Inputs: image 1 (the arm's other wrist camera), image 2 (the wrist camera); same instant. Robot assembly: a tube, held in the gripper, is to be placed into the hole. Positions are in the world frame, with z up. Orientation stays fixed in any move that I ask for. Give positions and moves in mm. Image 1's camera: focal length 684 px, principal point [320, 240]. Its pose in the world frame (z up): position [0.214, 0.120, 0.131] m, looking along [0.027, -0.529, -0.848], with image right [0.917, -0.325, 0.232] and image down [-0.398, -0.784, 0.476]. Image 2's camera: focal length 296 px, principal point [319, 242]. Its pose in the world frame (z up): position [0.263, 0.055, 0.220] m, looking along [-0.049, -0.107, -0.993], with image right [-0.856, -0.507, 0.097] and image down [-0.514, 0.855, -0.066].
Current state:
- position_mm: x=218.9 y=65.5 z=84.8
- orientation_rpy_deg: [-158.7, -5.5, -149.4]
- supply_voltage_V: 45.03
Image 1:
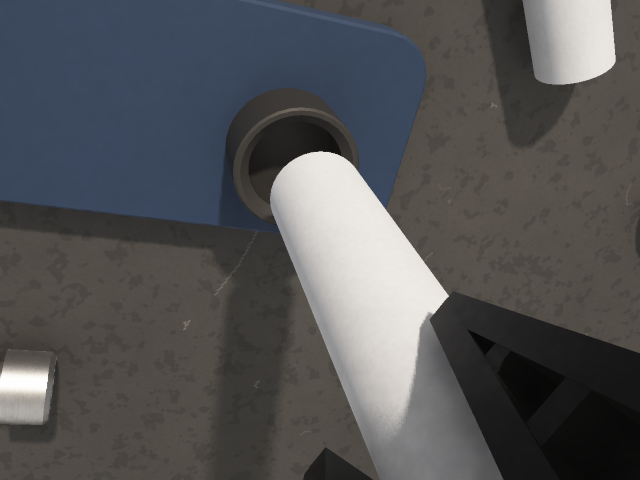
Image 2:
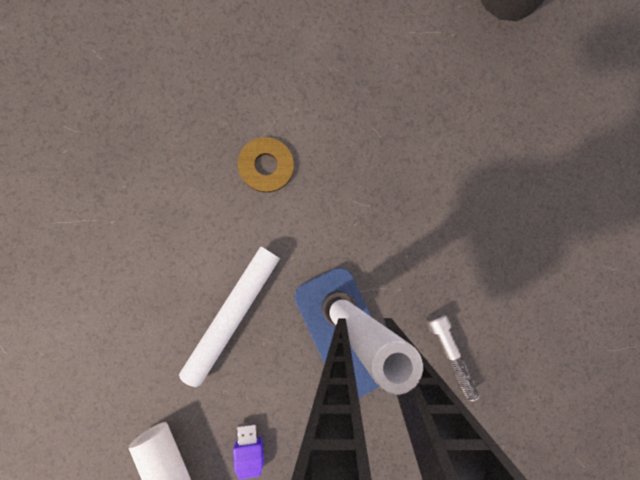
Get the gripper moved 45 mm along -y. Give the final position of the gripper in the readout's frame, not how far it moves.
x=218.9 y=20.5 z=84.8

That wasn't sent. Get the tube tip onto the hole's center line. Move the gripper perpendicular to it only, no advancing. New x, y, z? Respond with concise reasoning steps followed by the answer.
Now at x=218.9 y=65.5 z=84.8
Move by x=-0.8 y=-0.2 z=0.0
x: 218.9 - 0.8 = 218.1
y: 65.5 - 0.2 = 65.3
z: 84.8 + 0.0 = 84.8
Answer: x=218.1 y=65.3 z=84.8
